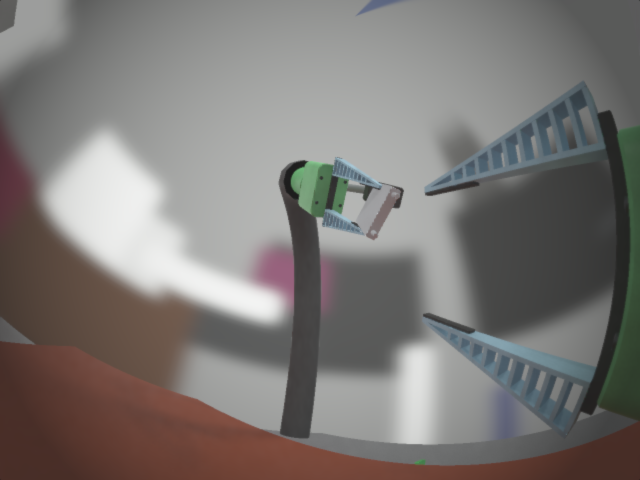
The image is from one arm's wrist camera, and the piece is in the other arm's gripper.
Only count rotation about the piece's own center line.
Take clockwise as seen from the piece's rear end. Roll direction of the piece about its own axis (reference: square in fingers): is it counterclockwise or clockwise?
Counterclockwise

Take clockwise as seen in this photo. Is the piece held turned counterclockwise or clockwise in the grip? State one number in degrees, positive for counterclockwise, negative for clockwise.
-16
